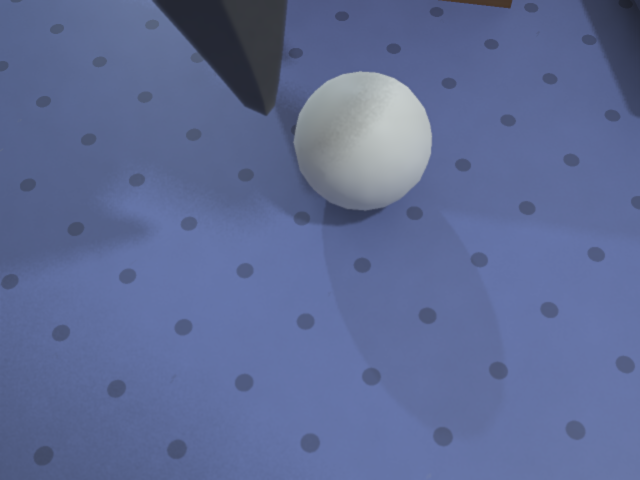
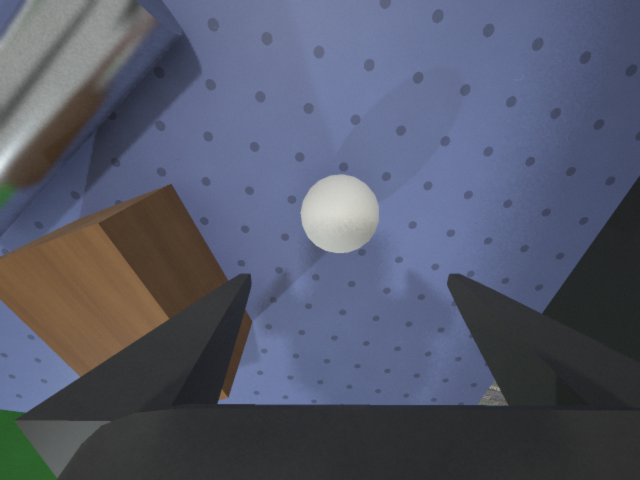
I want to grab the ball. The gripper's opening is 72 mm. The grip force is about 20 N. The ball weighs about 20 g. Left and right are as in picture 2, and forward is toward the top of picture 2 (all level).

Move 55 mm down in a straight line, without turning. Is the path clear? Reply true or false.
true
